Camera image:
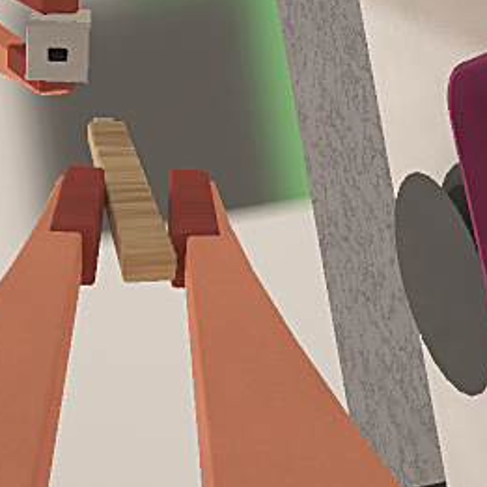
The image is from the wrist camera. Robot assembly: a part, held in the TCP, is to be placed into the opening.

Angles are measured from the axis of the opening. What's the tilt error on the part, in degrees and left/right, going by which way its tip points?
6° left
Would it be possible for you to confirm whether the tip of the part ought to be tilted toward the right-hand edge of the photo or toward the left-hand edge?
It ought to be tilted toward the right-hand edge.
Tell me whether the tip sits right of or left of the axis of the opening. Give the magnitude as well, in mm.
right, 11.9 mm
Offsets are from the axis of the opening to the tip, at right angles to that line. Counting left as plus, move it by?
11.9 mm
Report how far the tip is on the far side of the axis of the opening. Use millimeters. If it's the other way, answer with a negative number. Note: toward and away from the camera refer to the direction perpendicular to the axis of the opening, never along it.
13.6
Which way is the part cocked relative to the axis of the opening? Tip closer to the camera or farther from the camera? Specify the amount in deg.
0 degrees
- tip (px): (103, 123)
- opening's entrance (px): (57, 54)
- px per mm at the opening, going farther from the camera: 4.1
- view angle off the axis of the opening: 15 degrees
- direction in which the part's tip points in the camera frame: [-0.19, -0.30, 0.93]
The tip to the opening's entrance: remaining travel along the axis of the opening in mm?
Unclear when looking along the axis: probably 5 to 24 mm. A side view would help.
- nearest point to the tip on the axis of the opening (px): (55, 63)
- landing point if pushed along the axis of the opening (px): (103, 112)
